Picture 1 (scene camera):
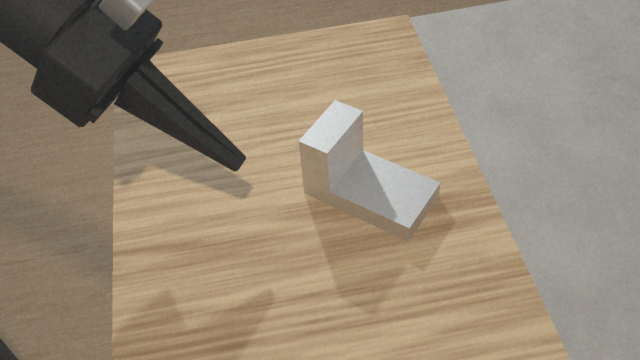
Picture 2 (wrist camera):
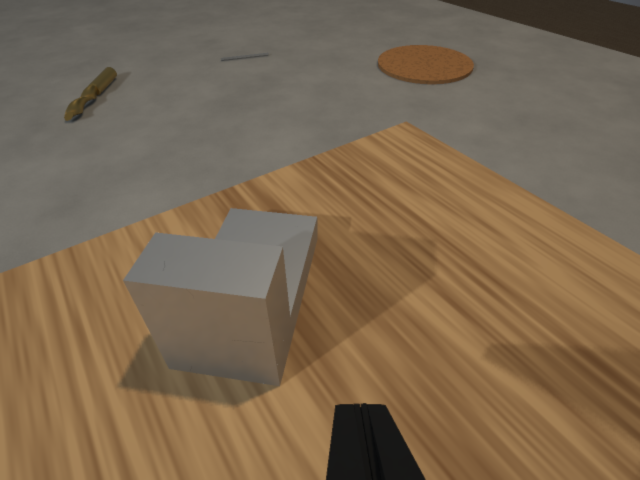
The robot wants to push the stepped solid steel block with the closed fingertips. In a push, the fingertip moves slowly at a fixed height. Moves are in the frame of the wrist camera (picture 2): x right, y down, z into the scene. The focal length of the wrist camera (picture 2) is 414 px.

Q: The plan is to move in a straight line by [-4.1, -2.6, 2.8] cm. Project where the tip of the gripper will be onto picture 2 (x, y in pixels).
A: [240, 307]

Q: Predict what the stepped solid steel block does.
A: It slides along with almost no turn.

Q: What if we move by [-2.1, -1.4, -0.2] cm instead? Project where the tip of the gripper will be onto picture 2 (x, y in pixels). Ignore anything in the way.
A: [288, 365]

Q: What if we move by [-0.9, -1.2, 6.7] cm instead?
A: [326, 323]

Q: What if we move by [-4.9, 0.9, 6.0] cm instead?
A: [235, 373]

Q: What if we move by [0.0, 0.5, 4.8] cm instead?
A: [348, 375]

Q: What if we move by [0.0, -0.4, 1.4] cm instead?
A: [356, 380]

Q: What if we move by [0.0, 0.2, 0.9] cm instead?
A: [357, 405]
